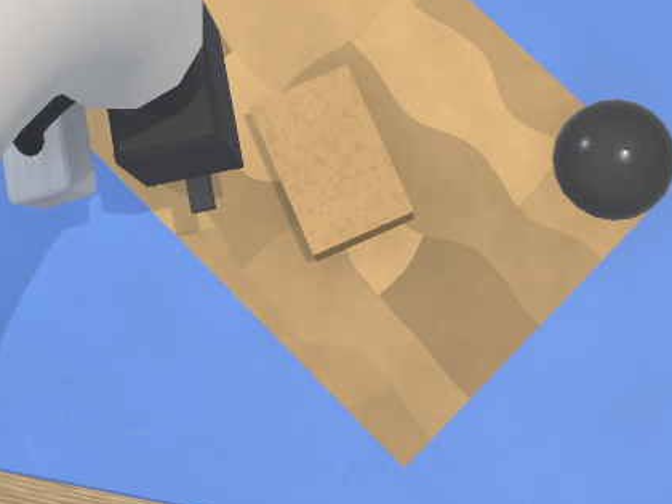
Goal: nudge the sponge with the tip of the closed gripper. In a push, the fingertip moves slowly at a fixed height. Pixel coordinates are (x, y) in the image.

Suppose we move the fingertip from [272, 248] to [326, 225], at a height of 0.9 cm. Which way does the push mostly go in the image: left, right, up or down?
right

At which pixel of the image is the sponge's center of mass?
[332, 163]

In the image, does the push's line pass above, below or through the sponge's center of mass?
Below it

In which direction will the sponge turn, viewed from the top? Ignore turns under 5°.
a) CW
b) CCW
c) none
b
